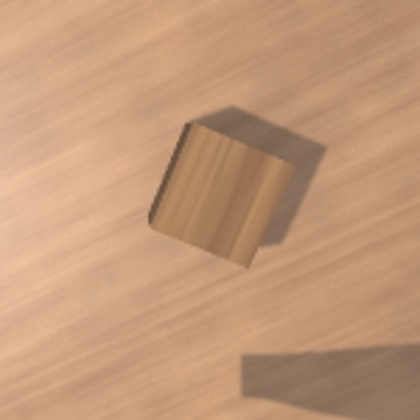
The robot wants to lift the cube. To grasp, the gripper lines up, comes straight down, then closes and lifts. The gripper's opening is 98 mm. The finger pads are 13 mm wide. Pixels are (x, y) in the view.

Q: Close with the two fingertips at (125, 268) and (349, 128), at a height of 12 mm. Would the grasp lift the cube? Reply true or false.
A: true
